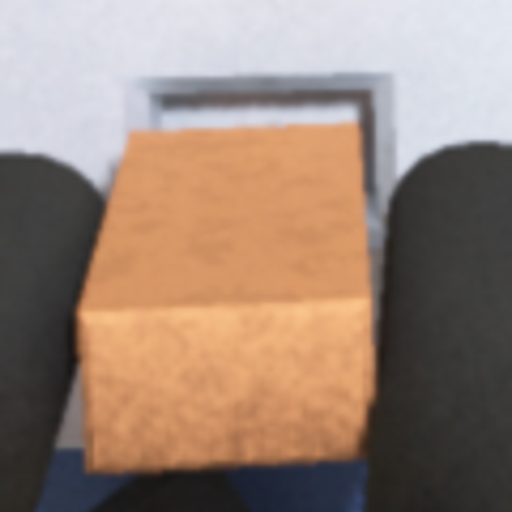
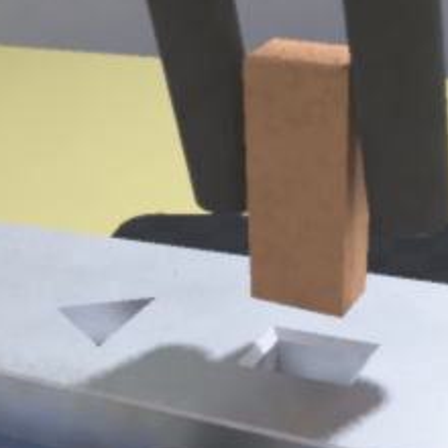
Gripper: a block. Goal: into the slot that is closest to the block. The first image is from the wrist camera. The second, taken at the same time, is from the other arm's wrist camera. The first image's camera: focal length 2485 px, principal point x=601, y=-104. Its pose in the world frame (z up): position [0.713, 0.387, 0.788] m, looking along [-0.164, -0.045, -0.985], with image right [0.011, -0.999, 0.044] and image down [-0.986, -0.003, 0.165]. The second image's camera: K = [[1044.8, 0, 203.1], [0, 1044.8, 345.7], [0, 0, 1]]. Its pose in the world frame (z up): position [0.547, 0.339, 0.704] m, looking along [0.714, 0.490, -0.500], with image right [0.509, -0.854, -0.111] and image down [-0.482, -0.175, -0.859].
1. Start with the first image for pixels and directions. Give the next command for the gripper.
Swing the block's back end 4° left, pivoting on its tip. Move the block 1 mm away from the camera. Then push it straight in.
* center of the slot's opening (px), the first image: x=261, y=163
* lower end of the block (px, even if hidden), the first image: x=247, y=188
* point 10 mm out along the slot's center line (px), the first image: x=247, y=205
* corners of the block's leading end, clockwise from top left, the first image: x=138, y=136, x=351, y=127, x=354, y=239, x=143, y=249
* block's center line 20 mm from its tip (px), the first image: x=237, y=286
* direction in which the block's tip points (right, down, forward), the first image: [-0.11, -0.16, 0.98]
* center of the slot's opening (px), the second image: x=309, y=354
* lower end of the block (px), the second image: x=308, y=296
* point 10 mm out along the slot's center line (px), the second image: x=305, y=296
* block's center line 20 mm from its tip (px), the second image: x=308, y=170
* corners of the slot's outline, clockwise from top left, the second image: x=277, y=331, x=369, y=347, x=344, y=379, x=249, y=361
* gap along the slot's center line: 9 mm
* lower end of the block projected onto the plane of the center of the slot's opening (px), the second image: x=311, y=351
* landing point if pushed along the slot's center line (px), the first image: x=260, y=150
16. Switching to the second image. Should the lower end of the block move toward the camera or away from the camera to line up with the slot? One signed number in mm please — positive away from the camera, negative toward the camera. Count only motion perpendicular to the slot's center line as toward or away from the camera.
-1
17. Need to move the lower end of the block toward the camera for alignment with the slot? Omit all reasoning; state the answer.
yes
